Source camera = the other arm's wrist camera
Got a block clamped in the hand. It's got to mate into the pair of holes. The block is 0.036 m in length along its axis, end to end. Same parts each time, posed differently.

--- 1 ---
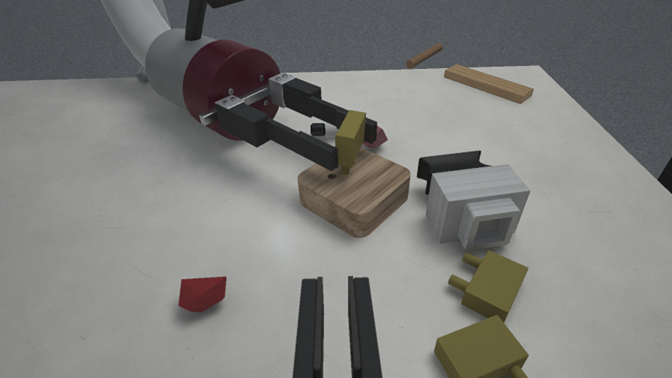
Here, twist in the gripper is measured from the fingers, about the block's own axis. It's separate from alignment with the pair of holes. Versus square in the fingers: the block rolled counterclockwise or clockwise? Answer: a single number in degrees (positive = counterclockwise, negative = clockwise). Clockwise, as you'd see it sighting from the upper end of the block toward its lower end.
25.3
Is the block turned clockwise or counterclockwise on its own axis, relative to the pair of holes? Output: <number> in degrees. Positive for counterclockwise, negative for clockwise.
25.4
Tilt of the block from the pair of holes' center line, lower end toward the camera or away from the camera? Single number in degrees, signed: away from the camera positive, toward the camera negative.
0.4
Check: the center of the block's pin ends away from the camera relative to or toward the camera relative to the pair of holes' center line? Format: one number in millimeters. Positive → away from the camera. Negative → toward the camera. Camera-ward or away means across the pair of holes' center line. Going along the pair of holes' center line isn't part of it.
5.5
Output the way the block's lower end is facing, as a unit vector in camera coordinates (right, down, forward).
[-0.04, 0.76, 0.64]
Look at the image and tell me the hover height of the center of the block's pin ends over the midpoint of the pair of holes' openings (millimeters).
0.4

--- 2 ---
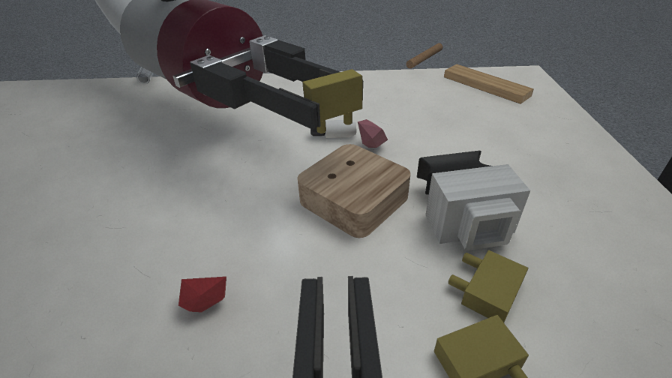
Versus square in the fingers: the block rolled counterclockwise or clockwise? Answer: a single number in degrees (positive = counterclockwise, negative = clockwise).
-20.0
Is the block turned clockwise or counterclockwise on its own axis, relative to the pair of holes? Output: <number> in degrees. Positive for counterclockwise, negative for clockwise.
-20.0
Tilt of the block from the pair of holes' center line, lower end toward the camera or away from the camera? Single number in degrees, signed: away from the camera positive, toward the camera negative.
-0.8
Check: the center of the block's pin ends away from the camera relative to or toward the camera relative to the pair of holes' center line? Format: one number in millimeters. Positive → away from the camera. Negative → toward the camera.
3.9
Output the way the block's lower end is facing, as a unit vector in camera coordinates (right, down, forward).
[0.04, 0.78, 0.63]
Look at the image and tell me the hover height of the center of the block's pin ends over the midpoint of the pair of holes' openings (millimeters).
34.4

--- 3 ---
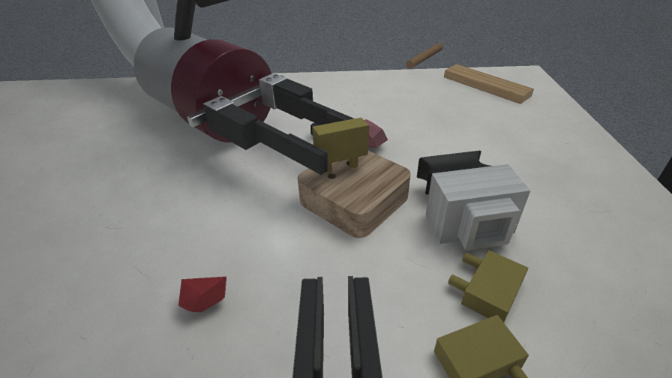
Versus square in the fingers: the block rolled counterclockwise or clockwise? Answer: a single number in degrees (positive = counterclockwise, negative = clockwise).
-26.1
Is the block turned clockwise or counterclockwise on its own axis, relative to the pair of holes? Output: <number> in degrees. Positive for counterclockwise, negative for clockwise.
-26.1
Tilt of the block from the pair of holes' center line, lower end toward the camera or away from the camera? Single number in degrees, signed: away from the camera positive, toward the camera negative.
-2.7
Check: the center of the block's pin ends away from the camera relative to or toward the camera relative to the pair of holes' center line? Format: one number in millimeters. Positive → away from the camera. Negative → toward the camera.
-2.6
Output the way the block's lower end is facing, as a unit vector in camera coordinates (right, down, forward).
[-0.01, 0.80, 0.60]
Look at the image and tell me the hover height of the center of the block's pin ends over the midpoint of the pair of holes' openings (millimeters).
2.2

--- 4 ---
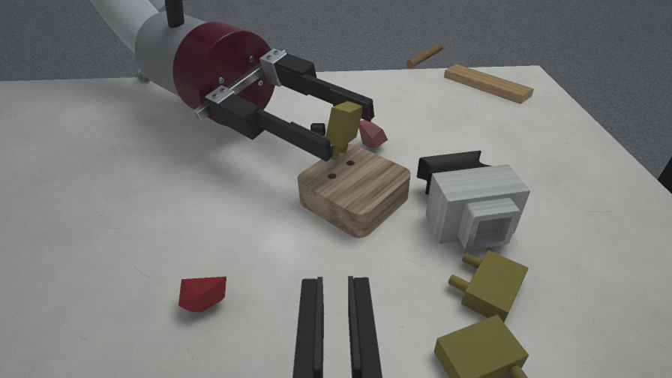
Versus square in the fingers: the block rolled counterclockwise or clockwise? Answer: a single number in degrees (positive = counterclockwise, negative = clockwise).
22.9
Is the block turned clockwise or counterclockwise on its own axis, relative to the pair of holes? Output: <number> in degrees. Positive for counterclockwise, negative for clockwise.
22.2
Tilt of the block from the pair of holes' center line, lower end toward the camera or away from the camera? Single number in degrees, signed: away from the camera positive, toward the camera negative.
-17.3
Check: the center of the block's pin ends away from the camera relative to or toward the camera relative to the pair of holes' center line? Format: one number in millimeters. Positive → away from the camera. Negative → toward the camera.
-2.3
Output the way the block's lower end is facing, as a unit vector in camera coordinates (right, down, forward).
[-0.20, 0.91, 0.37]
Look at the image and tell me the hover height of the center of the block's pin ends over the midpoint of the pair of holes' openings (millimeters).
14.7

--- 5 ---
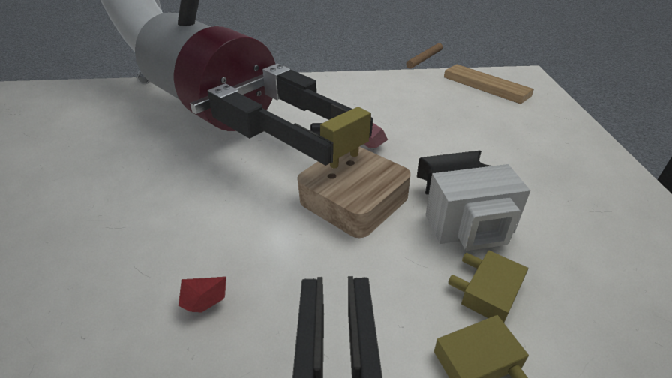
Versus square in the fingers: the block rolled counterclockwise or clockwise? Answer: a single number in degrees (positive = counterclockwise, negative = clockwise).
-4.3
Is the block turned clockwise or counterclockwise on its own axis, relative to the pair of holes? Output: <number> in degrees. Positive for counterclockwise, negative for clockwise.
-4.3
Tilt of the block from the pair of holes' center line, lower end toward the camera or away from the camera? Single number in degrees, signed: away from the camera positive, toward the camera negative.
0.6
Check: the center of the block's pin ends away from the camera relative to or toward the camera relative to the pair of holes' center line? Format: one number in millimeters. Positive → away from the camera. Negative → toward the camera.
2.9
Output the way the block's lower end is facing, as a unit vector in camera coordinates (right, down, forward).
[-0.03, 0.76, 0.65]
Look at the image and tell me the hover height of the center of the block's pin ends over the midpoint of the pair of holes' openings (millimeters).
6.1

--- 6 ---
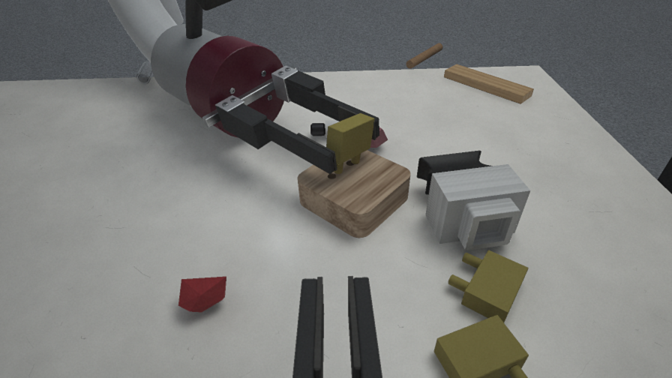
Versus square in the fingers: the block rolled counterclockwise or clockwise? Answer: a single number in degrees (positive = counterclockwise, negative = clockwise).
4.8
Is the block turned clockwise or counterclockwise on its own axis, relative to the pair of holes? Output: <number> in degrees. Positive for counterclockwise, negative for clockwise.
2.4
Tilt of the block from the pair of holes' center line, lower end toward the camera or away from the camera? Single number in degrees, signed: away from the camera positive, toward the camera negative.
-7.4
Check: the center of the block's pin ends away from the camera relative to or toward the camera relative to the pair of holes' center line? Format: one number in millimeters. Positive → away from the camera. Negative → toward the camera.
-1.9
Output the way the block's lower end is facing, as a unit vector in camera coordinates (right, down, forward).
[-0.10, 0.84, 0.53]
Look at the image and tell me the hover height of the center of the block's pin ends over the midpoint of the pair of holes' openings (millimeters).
3.4

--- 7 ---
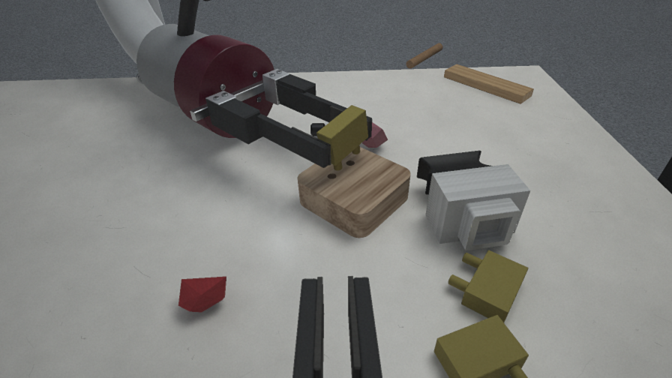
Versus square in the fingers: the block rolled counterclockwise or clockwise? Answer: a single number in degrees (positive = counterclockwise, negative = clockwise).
0.0
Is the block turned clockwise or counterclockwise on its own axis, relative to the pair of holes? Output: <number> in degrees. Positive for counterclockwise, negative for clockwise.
0.0
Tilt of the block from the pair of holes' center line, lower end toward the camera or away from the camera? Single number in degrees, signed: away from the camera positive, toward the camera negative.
6.0
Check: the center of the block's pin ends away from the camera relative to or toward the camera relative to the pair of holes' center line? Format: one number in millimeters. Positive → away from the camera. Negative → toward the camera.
3.3
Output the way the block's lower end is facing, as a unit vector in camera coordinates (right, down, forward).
[0.12, 0.69, 0.71]
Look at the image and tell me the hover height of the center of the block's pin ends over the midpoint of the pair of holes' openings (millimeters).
6.2

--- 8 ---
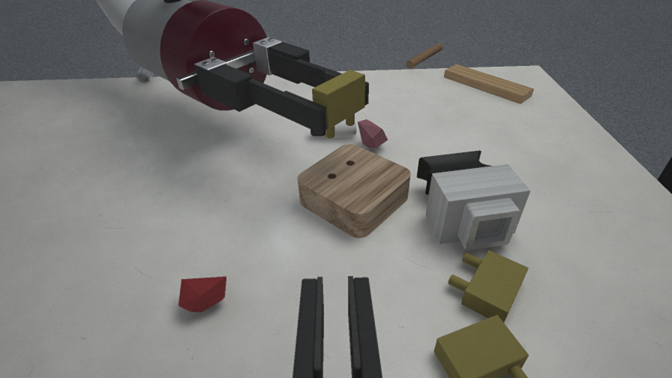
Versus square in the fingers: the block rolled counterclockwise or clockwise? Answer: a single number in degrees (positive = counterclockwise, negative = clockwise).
0.0
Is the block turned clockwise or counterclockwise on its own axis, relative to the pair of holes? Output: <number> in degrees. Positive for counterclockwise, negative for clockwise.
0.0
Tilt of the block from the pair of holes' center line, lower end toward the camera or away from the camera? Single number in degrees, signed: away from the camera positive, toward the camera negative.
0.0
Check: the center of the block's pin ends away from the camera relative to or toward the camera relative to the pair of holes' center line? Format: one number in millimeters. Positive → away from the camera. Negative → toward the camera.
0.0
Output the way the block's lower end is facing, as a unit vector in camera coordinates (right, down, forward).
[0.02, 0.77, 0.64]
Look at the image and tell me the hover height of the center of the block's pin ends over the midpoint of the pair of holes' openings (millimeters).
34.3
